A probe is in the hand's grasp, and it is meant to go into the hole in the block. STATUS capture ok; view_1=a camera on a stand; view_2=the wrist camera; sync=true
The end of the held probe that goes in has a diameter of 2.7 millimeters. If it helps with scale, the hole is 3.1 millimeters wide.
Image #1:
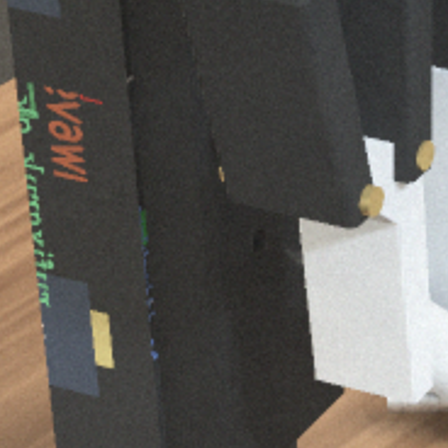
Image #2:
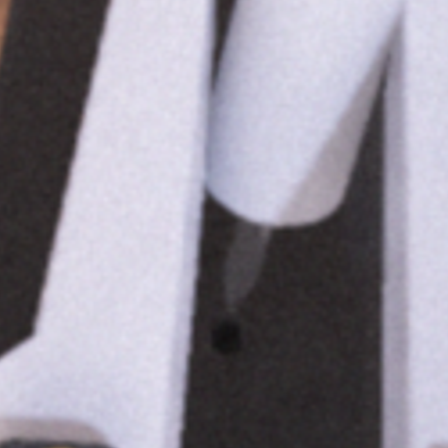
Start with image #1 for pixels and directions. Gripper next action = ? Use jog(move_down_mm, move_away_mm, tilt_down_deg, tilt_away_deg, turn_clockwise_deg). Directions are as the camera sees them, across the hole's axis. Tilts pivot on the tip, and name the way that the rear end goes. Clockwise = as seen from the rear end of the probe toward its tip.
jog(-0.1, 0.0, -18, 0, 0)
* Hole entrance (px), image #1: (259, 240)
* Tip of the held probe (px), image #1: (281, 246)
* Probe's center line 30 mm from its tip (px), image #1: (428, 344)
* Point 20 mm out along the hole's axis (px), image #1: (371, 267)
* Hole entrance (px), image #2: (228, 336)
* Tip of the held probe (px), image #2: (230, 310)
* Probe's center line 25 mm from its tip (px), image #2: (300, 68)
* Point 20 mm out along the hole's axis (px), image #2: (231, 198)
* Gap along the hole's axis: 4.1 mm
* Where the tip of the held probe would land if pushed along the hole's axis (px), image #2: (229, 336)
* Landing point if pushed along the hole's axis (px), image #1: (258, 241)
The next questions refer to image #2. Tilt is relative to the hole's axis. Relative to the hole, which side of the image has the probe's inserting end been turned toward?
Left
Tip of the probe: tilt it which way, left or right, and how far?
11° to the right
